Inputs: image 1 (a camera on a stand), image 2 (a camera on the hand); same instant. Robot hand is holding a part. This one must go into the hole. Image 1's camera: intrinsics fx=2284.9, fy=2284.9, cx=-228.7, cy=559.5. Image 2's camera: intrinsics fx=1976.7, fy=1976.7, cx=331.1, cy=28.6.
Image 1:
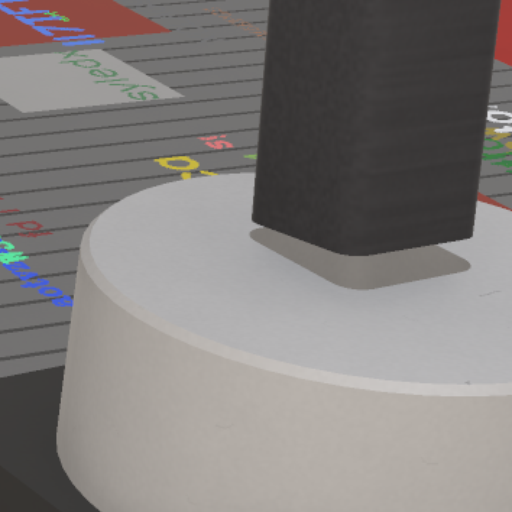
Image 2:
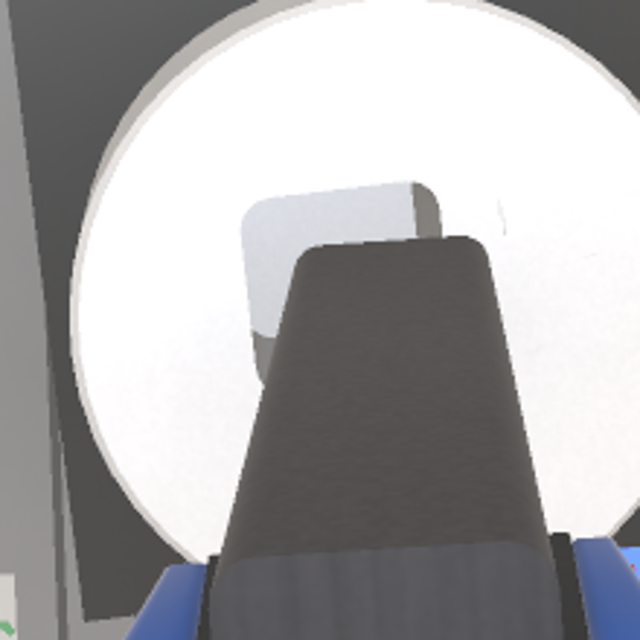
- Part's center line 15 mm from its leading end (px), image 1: (373, 99)

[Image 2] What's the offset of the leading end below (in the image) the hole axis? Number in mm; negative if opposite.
+3.9
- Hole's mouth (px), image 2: (347, 288)

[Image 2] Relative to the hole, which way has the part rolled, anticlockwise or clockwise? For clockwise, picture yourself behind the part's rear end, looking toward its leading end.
Clockwise

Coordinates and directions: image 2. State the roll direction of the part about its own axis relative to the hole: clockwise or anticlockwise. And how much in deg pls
2° clockwise
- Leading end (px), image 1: (360, 227)
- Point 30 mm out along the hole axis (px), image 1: (405, 2)
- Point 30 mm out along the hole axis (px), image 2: (379, 359)
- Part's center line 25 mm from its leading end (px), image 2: (396, 406)
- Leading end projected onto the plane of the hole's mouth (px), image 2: (391, 325)
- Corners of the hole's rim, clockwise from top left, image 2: (236, 201), (436, 177), (457, 373), (259, 399)

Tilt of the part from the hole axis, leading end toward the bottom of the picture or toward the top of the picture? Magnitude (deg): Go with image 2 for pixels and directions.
1° up
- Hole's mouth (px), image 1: (358, 249)
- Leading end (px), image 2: (396, 336)

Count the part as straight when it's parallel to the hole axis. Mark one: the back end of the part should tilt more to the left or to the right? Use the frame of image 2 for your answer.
right

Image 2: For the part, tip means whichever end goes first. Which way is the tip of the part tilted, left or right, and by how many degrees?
Right, 7 degrees
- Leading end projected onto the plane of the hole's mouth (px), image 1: (353, 266)
